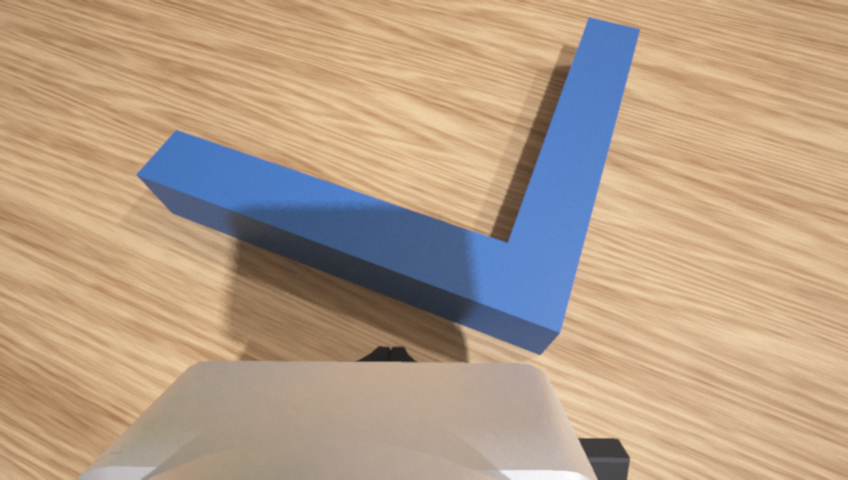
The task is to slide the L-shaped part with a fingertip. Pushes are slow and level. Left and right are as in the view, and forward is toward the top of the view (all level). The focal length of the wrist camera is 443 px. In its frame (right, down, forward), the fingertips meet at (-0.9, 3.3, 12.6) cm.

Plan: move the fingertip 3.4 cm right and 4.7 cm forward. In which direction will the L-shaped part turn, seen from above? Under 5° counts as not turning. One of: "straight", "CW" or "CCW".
CCW
